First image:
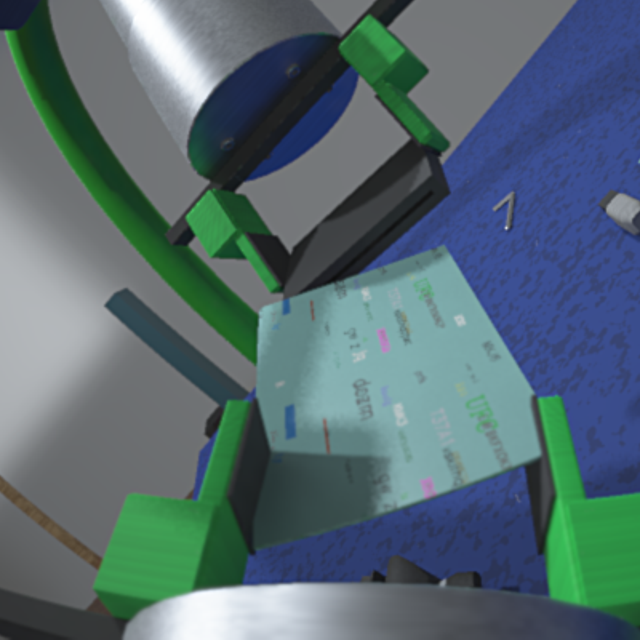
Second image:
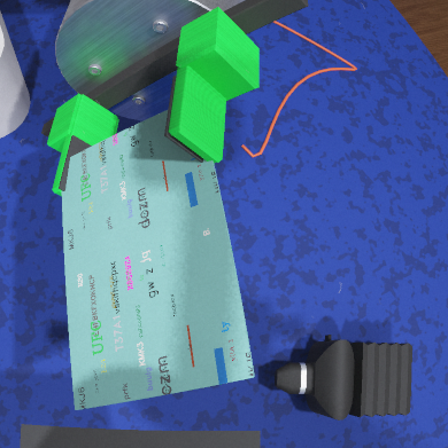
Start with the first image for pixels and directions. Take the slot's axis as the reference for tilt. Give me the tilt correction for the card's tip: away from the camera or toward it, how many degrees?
Toward the camera, 5°
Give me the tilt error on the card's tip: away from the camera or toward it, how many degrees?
Away from the camera, 5°
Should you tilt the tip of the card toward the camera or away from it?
toward
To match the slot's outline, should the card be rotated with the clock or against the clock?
against
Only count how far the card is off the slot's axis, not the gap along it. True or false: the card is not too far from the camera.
False
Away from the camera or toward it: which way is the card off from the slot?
away
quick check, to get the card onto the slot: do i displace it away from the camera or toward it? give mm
toward the camera, 3 mm
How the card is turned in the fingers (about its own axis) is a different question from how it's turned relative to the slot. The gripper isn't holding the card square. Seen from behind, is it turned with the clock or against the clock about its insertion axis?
It's turned against the clock.
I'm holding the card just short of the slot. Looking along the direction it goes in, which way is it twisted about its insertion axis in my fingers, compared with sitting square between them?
Counterclockwise
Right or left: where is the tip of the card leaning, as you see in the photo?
left
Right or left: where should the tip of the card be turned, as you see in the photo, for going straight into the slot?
right
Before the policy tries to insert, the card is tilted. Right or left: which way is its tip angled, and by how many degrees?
Left, 6 degrees
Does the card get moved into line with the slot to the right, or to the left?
right
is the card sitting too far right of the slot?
no
